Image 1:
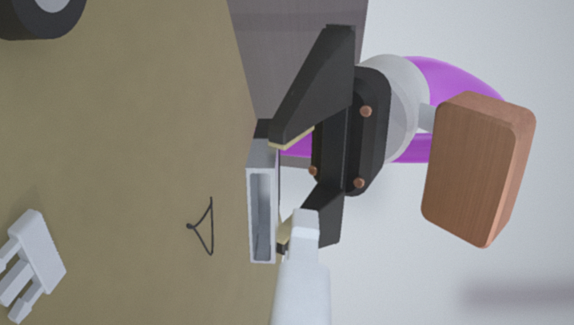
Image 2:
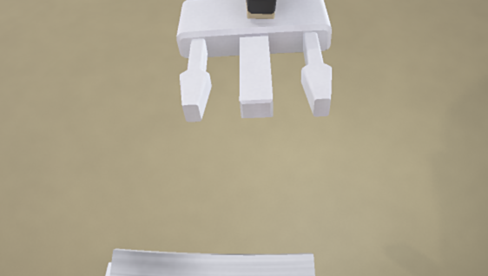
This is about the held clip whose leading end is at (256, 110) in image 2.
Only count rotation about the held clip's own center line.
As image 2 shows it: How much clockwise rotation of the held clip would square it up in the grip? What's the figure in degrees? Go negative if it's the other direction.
7
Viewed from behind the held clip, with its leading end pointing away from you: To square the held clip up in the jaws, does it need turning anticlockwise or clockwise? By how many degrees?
7° anticlockwise
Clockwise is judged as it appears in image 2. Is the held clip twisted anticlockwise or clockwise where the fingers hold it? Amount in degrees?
7° anticlockwise
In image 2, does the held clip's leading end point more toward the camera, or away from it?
Toward
